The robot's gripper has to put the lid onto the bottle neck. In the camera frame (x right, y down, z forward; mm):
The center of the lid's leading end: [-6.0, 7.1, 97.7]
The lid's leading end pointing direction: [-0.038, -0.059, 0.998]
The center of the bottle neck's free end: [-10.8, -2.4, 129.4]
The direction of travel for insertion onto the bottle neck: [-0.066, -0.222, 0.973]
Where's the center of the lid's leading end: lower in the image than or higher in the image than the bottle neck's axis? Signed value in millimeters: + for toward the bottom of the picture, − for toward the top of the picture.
+2.2

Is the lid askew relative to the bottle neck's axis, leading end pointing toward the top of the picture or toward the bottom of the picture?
Down

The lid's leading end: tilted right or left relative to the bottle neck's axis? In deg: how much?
Right, 2°
